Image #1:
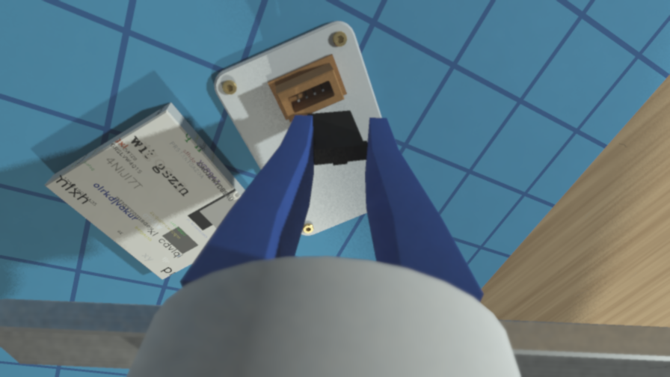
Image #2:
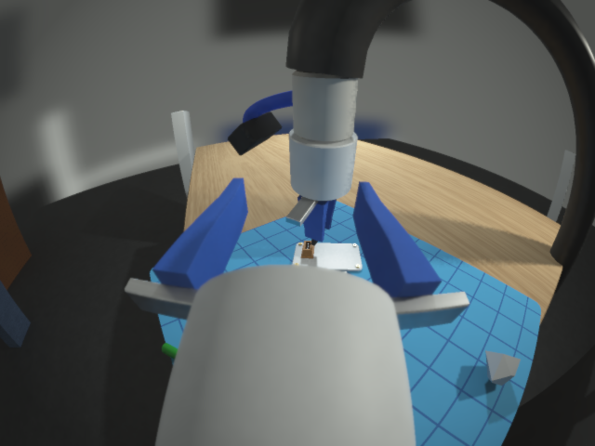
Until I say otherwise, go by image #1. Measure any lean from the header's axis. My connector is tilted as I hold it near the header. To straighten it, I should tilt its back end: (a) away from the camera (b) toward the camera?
b
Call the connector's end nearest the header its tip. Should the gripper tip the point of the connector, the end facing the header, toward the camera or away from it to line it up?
Away from it
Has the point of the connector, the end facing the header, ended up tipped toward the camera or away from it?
Toward the camera
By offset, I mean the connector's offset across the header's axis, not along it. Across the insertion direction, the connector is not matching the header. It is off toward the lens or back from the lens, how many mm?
Back from the lens, 8.3 mm.
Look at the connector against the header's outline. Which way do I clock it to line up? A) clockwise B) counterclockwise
B
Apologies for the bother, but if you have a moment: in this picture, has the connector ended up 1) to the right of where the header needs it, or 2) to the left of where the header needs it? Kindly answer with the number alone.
1
